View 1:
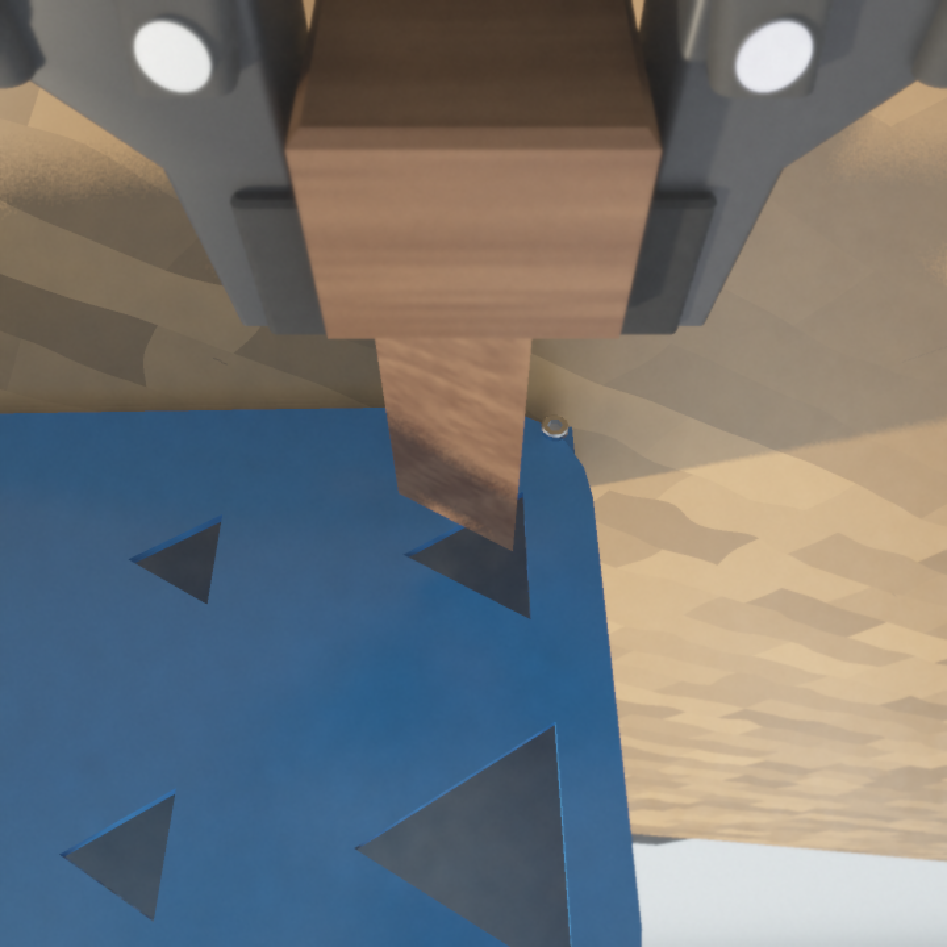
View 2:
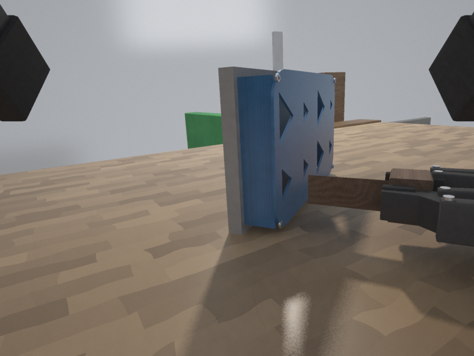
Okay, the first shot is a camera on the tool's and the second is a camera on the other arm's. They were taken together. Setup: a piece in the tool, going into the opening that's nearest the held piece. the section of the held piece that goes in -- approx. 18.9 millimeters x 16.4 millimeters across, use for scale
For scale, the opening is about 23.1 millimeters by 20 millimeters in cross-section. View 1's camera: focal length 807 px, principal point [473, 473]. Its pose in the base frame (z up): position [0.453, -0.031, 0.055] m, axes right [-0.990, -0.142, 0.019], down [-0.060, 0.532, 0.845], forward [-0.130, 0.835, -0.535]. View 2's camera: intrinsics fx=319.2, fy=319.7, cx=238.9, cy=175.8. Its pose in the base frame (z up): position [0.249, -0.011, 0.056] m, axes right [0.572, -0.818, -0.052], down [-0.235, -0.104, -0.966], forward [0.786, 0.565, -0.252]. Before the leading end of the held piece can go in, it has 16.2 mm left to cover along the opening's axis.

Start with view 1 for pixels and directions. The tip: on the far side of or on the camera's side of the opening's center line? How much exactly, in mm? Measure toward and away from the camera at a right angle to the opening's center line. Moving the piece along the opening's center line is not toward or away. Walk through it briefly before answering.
View 1: tip at [473, 493], opening at [485, 553]
View 2: tip at [310, 187], opening at [285, 183]
Let g be the gap along the axis, d the offset away from view 1's camera, and s the offset to the right in view 1
s ≈ -2.0 mm
In view 1 it looks 8.7 mm out along the axis: 0.45 g + 0.89 d + 0.02 s = 8.7
In view 2 it looks 16.1 mm out along the axis: 0.95 g + 0.08 d - 0.3 s = 16.1
Solving: g = 16.2 mm, d = 1.6 mm
Final answer: far side, 1.6 mm
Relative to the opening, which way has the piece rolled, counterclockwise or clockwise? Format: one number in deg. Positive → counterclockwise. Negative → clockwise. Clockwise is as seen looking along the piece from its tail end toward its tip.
-1
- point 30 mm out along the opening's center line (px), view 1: [488, 449]
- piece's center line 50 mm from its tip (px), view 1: [473, 218]
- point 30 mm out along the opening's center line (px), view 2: [331, 187]
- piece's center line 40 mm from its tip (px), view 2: [376, 192]
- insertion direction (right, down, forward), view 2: [-0.89, -0.07, 0.45]
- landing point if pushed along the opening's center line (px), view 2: [286, 185]
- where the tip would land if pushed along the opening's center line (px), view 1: [473, 544]
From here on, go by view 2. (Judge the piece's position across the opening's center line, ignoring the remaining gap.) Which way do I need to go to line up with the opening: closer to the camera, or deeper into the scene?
Closer to the camera.
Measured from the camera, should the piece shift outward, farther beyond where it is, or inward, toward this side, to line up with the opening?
Inward
